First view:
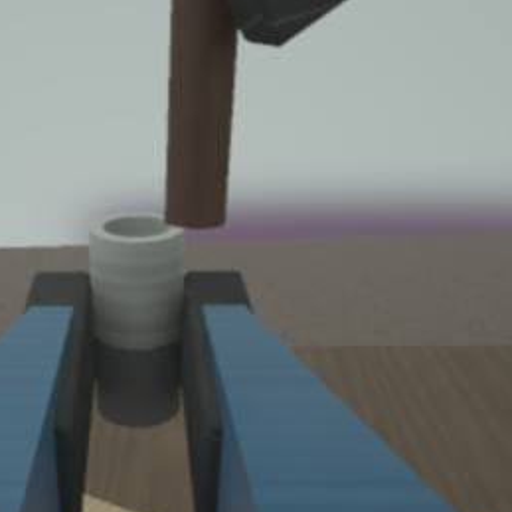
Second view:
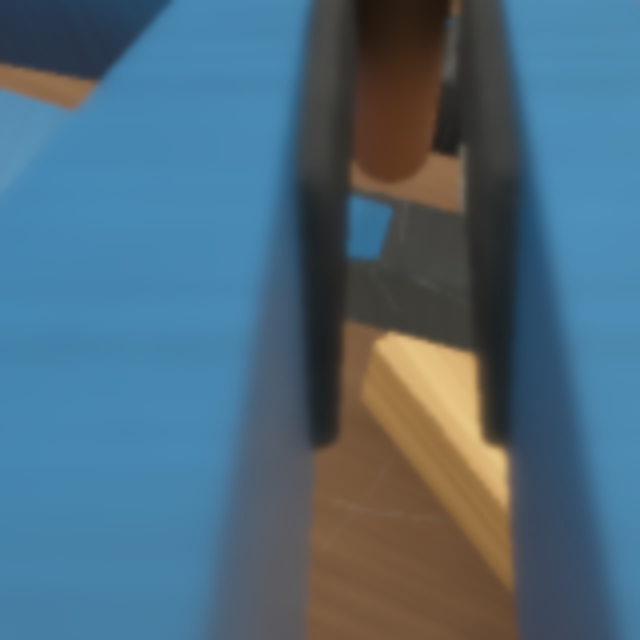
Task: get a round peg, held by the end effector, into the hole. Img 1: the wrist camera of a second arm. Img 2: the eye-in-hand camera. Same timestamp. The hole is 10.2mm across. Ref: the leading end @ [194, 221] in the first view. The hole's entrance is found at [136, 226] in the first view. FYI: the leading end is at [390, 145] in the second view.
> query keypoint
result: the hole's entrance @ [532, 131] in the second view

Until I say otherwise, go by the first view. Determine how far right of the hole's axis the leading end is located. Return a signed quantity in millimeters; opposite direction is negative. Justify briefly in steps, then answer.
Leading end at [194, 221], hole at [136, 226]
Gap along the axis ≈ 4.5 mm
Pushed straight in, it lands at [193, 255]
Its miss has a component of 56.9 px right
Scale that way ≈ 7.18 px/mm
Offset = 56.9 / 7.18 = 7.9 mm
Answer: 7.9
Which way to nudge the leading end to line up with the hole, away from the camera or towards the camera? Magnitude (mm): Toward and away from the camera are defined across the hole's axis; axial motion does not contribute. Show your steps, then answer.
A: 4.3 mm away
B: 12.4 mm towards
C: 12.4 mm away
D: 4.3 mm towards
The first view: leading end at [194, 221], hole at [136, 226]
The second view: leading end at [390, 145], hole at [532, 131]
Let g be the gap along the axis, d the offset away from the first view's camera, and s the offset to the right in the first view
s ≈ 7.9 mm
In the first view it looks 0.5 mm out along the axis: 0.95 g + 0.3 d - 0.01 s = 0.5
In the second view it looks -13.4 mm across the axis (right is positive): 0.99 d - 0.14 s = -13.4
Solving: g = 4.5 mm, d = -12.4 mm
Answer: C
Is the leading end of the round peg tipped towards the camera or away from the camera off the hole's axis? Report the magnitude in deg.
Towards, 4 deg
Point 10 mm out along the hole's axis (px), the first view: [136, 157]
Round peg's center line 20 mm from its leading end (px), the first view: [203, 50]
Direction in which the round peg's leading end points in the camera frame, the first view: [0.00, 0.90, 0.43]
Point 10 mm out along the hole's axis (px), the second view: [539, 85]
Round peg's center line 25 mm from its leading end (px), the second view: [401, 25]
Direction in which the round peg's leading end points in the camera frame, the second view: [-0.02, 0.44, 0.90]
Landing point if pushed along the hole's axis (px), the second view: [391, 165]
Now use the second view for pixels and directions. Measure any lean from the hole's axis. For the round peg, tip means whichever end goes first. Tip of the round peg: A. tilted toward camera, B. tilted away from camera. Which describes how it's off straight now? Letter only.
B
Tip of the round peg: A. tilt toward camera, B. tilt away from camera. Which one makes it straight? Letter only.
A
